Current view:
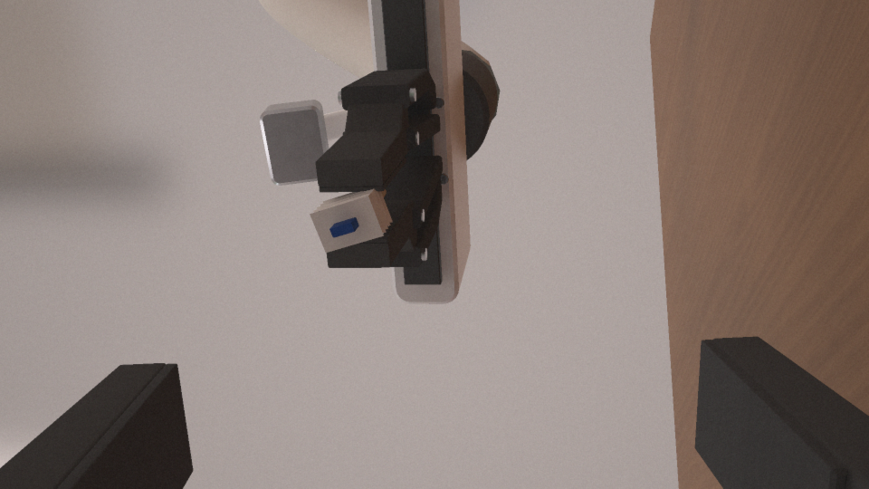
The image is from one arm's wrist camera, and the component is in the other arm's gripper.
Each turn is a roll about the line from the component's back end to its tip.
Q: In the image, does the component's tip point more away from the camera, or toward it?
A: toward
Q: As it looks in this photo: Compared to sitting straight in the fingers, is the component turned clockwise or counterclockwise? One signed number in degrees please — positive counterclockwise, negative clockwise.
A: 16
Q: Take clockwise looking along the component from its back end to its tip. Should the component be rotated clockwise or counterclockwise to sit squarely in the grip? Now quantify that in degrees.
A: counterclockwise, 16°
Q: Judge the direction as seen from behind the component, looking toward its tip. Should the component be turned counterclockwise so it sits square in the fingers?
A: yes
